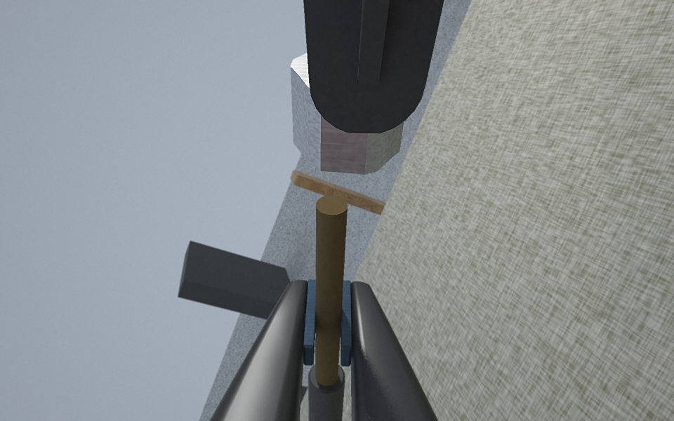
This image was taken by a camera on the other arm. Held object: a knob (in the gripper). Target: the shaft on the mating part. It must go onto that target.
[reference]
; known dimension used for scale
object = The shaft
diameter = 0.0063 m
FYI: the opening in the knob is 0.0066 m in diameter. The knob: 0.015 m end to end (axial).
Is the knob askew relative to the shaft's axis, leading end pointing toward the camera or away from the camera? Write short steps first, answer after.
If it were straight, the knob would be seen about 59° from end-on
It's seen about 56° from end-on
Its rear end leans 59 - 56 = 3° toward the camera, so its leading end points away from the camera
=> away

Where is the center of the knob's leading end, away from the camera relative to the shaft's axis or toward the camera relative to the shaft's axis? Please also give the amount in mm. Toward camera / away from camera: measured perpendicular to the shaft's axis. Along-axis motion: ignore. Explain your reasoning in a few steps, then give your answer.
Leading end at [346, 144], shaft at [331, 204]
Gap along the axis ≈ 12.0 mm
Pushed straight on, it lands at [344, 195]
Its miss has a component of 10.1 px away from the camera
Scale that way ≈ 3.06 px/mm
Offset = 10.1 / 3.06 = 3.3 mm
=> away, 3.3 mm
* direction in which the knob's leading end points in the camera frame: [-0.03, 0.75, 0.66]
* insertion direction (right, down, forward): [-0.03, 0.78, 0.63]
